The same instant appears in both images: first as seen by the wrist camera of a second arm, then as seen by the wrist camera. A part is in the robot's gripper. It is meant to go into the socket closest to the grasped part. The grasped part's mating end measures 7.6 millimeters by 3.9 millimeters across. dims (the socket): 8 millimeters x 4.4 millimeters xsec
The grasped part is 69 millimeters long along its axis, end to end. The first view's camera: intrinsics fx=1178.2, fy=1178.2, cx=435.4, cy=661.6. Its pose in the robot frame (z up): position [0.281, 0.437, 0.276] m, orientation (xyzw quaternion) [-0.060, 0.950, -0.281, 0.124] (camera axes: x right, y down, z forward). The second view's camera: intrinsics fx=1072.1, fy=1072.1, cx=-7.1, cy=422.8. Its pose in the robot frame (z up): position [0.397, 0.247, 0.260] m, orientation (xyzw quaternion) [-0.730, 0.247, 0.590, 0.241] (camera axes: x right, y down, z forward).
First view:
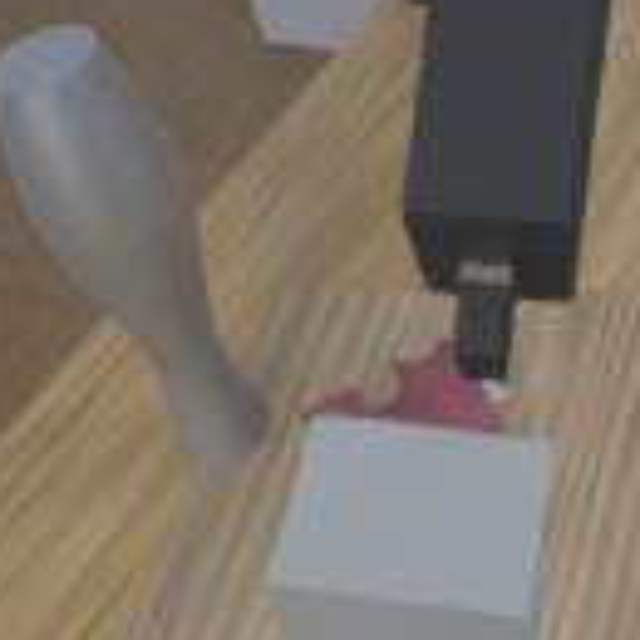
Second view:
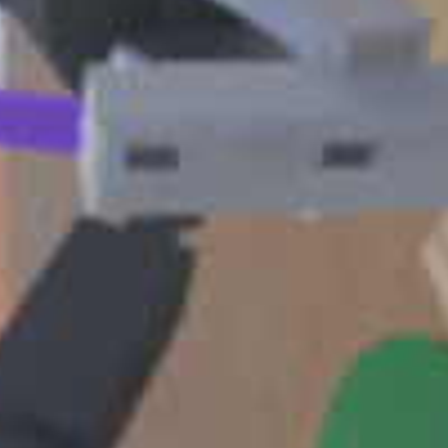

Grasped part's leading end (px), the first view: (479,368)
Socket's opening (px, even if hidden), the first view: (404,482)
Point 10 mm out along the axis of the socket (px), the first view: (426,385)
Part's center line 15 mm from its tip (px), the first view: (502,190)
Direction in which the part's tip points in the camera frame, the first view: [-0.13, 0.99, -0.03]
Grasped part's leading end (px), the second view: (153,231)
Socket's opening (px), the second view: (153,158)
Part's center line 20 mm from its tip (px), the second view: (102,317)
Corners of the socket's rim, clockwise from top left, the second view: (127,145), (182,145), (178,170), (124,170)
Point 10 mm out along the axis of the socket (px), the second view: (160,200)
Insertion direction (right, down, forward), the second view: [-0.01, -0.76, 0.65]
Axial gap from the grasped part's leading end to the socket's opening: 11.7 mm
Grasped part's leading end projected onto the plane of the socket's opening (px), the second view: (145,181)
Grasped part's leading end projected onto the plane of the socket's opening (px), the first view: (456,483)

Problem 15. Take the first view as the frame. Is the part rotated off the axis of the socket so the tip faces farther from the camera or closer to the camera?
Farther

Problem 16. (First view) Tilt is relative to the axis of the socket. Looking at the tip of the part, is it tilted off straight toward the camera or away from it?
Away

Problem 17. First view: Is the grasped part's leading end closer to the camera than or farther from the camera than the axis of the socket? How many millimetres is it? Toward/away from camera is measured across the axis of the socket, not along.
1.4 mm closer

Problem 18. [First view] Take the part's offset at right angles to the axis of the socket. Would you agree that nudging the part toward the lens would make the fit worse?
Yes

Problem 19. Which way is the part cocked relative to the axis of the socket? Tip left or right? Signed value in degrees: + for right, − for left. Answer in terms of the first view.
+5

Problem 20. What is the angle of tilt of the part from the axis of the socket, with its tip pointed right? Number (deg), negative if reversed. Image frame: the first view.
+5
